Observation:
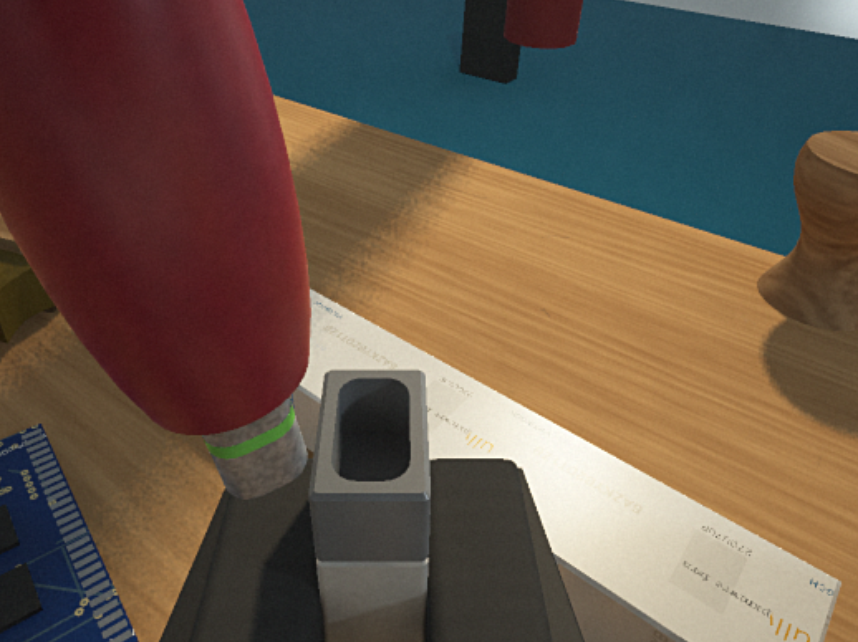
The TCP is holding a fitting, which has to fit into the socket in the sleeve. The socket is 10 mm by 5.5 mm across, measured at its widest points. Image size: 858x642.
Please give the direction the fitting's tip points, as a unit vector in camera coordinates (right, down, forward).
[0.15, 0.82, 0.55]
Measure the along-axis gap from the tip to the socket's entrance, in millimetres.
3.2 mm
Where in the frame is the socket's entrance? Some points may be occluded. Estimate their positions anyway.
(372, 425)
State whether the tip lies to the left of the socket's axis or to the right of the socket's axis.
Left
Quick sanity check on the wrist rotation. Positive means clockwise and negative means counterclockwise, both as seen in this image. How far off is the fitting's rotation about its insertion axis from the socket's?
-26.9°
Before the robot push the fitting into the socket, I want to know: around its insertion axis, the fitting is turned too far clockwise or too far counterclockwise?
Too far counterclockwise
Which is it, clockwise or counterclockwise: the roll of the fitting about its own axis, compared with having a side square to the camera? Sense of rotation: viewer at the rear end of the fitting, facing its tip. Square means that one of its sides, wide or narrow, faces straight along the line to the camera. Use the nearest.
Counterclockwise
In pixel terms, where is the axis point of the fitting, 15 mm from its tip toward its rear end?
(179, 246)
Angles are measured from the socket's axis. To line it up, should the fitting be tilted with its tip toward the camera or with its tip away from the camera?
Tilt it 1.5° with its tip away from the camera.
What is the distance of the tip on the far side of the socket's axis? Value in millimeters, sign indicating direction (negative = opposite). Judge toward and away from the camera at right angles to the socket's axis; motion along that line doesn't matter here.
-2.9
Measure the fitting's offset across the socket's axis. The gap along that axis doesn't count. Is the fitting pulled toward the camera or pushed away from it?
pulled
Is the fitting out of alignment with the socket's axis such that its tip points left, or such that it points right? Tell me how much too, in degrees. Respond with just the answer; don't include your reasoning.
Right, 8.4 degrees
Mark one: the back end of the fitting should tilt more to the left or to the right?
right
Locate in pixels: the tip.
(253, 439)
